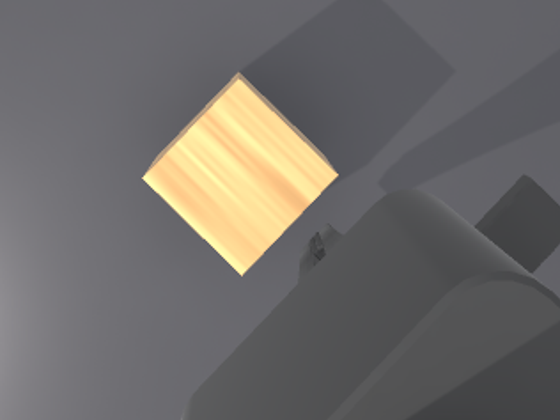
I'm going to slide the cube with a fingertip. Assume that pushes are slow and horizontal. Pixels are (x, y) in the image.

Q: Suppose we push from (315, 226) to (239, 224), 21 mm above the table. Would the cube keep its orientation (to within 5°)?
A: No.
